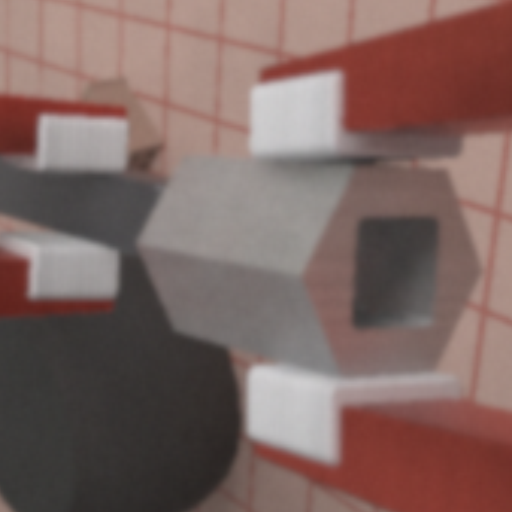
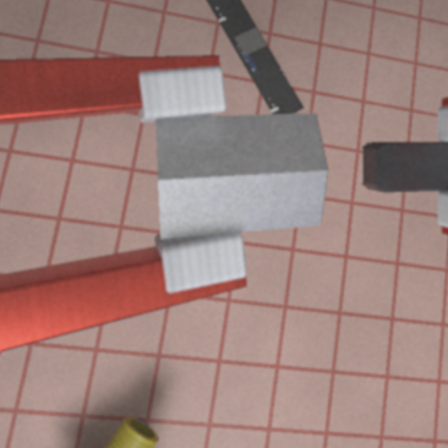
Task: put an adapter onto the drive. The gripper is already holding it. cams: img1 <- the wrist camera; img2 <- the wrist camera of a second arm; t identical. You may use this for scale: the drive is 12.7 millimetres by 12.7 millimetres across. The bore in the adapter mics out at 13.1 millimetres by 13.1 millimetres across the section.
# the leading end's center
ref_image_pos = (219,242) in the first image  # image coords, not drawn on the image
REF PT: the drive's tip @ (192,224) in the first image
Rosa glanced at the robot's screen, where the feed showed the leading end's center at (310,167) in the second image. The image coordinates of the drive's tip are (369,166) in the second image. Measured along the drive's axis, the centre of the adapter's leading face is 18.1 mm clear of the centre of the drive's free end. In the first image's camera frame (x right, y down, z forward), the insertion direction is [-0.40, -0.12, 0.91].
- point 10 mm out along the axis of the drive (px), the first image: (229,233)
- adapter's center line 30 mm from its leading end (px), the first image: (369,268)
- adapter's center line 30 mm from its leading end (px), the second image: (178,175)
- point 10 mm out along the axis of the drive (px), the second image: (332,167)
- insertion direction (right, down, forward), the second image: [0.95, 0.00, 0.31]
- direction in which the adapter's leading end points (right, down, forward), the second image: [0.96, -0.04, 0.28]
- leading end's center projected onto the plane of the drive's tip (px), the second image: (381,166)
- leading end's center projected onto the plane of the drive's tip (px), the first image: (153,225)
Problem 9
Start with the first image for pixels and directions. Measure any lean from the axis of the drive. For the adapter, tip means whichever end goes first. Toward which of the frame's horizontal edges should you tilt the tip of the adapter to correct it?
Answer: Toward the top edge
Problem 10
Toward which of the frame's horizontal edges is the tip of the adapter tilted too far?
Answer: Toward the bottom edge
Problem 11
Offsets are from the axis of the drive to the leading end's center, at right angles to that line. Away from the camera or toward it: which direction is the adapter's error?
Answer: Toward the camera.
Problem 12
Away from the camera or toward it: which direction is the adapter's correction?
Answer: Away from the camera.
